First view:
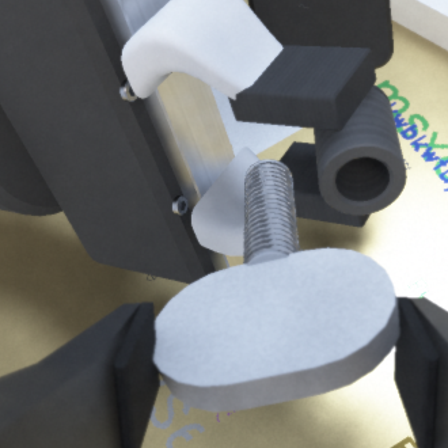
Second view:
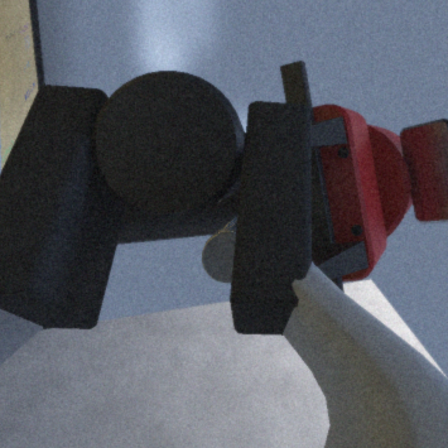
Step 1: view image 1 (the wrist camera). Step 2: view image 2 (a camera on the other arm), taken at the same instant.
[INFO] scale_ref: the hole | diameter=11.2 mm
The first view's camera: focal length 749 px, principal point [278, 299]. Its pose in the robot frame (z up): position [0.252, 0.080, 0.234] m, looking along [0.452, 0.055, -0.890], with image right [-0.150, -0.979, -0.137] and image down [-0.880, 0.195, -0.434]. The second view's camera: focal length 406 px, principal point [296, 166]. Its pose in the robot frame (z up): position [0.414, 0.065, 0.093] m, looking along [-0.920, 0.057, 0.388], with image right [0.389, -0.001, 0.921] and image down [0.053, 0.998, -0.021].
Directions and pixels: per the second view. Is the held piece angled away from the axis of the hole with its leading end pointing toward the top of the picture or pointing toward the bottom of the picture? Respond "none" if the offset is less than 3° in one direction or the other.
none
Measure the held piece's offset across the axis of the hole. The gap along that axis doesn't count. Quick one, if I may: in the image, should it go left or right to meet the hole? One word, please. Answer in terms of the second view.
left
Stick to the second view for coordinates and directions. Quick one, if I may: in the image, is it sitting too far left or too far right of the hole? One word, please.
right
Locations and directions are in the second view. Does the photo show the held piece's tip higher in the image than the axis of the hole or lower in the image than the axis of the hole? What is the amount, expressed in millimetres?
lower, 19 mm
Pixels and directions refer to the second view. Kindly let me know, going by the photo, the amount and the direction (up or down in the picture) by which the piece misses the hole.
Down, 19 mm
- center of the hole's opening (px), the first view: [362, 182]
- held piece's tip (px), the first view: [268, 179]
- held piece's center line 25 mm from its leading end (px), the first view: [271, 253]
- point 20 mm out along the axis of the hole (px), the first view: [373, 247]
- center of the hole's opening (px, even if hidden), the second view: [200, 155]
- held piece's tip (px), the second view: [227, 258]
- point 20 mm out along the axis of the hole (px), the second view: [213, 159]
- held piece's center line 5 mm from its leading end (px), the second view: [232, 252]
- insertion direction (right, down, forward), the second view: [0.08, -0.02, -1.00]
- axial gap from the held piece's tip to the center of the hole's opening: 1 mm
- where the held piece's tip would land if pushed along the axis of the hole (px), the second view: [227, 258]
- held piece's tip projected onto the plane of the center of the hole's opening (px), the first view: [268, 177]
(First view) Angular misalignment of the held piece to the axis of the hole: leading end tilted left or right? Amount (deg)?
left, 1°
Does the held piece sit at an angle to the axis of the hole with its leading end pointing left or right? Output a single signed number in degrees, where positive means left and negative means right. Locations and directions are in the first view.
1
